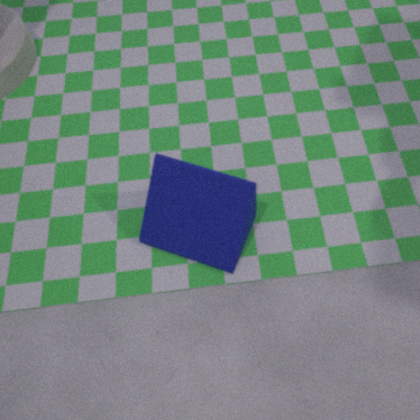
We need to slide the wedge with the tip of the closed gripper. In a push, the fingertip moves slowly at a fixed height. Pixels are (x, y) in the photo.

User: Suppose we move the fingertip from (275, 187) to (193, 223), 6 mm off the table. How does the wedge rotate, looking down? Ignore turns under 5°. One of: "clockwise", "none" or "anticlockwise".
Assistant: clockwise
